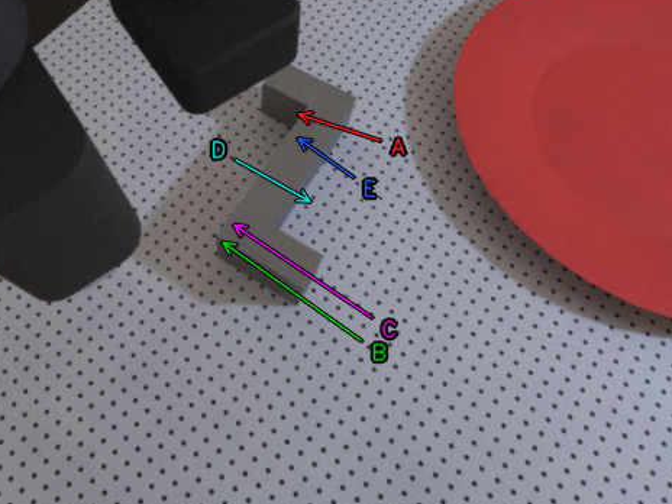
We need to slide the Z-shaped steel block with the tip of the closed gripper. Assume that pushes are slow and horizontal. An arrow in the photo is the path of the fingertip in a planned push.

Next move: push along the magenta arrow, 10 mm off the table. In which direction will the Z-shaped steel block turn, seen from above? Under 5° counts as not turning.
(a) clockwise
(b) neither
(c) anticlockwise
a
